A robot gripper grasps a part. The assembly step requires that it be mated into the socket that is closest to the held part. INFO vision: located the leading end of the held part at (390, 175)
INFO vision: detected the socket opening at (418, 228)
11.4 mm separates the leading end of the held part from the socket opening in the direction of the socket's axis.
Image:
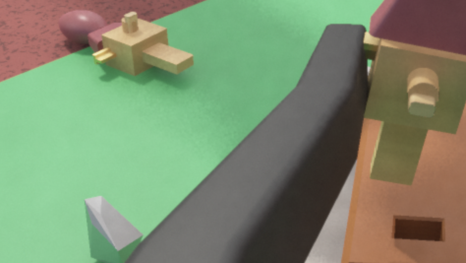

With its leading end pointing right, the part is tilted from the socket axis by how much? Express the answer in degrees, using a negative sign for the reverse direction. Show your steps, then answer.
Leading end at (390, 175)
30 mm back along its center line: (421, 63)
If it were straight, that would be at (399, 59)
The difference has a component of 22.8 px right
At about 4.87 px/mm, that's 22.8 / 4.87 = 4.7 mm
Its top leans asin(4.7 / 30) = 9° that way, so its leading end points left
Answer: -9
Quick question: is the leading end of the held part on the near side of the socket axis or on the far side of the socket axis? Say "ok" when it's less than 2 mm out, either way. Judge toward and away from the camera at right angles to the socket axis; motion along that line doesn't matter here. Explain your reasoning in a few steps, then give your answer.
Leading end at (390, 175), socket at (418, 228)
Gap along the axis ≈ 11.4 mm
Pushed straight in, it lands at (387, 214)
Its miss has a component of 11.4 px to the far side
Scale that way ≈ 3.16 px/mm
Offset = 11.4 / 3.16 = 3.6 mm
Answer: Far side
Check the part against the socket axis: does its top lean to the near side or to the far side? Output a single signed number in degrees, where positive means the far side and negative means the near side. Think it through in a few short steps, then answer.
If it were straight, the part would be seen about 50° from end-on
It's seen about 50° from end-on
Its top leans 50 - 50 = 0°
Answer: 0
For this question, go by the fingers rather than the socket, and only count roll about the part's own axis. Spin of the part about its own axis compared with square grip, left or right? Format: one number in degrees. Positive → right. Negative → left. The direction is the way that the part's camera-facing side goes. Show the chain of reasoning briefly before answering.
Across its leading end, its midline runs from (370, 171) to (410, 178)
Square in the fingers, that would run from (370, 171) to (410, 179)
So it's rolled about 2° right
Answer: +2
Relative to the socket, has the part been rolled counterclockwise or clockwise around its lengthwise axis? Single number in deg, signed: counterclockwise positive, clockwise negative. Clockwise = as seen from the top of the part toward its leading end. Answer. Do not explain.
+2
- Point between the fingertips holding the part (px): (425, 61)
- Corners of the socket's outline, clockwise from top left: (395, 216), (442, 219), (442, 239), (394, 236)
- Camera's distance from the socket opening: 15.4 cm
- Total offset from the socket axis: 8.2 mm
